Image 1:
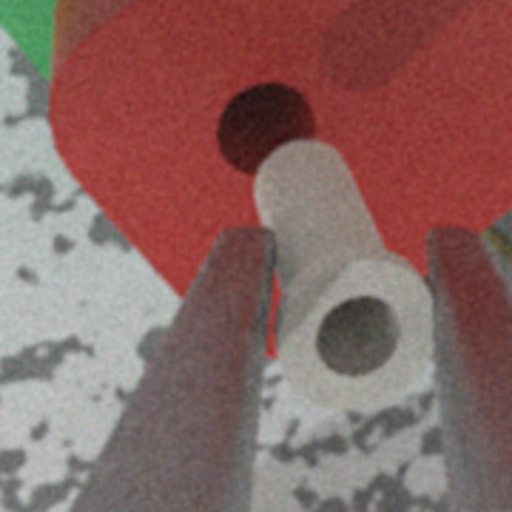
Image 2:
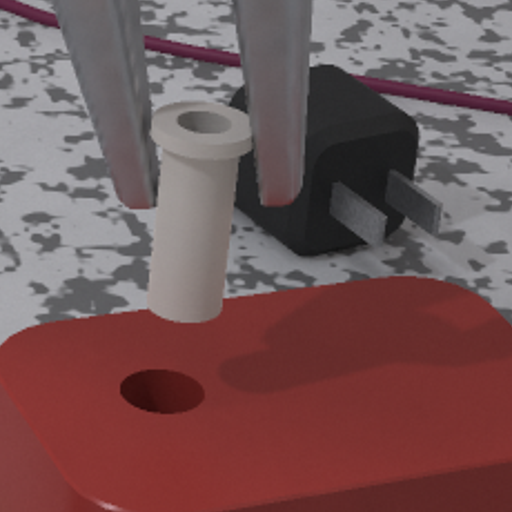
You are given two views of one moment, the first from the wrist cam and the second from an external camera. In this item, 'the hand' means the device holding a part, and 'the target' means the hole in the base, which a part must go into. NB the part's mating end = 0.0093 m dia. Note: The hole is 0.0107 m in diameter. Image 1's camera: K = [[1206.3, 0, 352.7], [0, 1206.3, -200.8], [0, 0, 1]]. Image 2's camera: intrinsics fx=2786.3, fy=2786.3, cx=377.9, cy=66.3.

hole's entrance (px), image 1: (266, 129)
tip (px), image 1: (302, 185)
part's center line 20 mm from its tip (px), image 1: (346, 302)
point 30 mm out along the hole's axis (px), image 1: (320, 294)
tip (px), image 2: (184, 304)
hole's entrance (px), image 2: (162, 391)
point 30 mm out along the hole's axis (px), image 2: (184, 177)
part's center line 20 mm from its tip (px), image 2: (200, 157)
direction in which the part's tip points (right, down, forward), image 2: [-0.12, 0.92, 0.38]
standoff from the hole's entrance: 12.6 mm
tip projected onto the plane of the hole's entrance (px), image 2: (175, 392)
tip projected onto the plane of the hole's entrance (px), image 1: (281, 127)
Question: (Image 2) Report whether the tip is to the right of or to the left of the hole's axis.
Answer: right
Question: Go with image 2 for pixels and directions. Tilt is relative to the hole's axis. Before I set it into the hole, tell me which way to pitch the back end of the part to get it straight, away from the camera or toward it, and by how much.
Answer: Toward the camera by 2°
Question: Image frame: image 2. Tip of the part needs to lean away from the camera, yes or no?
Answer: Yes
